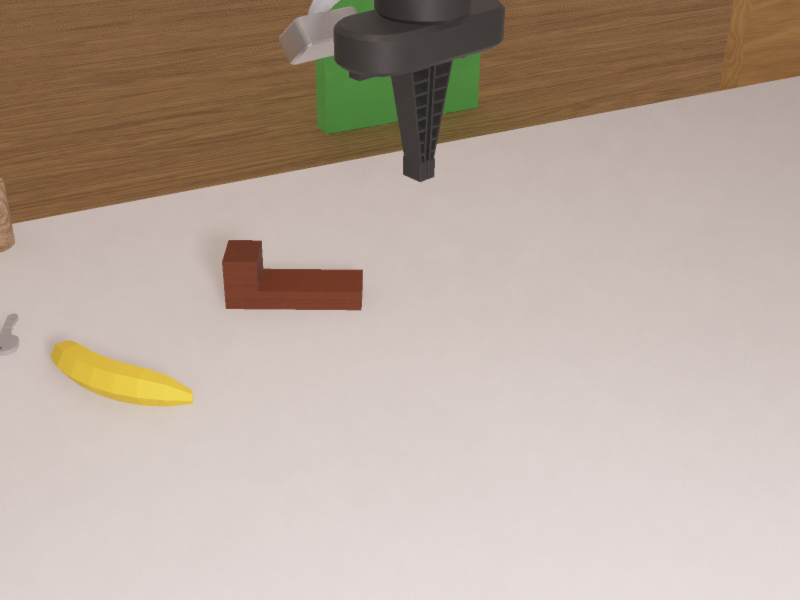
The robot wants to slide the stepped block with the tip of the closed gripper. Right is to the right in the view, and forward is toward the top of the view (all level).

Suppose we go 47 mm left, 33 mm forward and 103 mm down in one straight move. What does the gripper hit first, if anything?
The stepped block
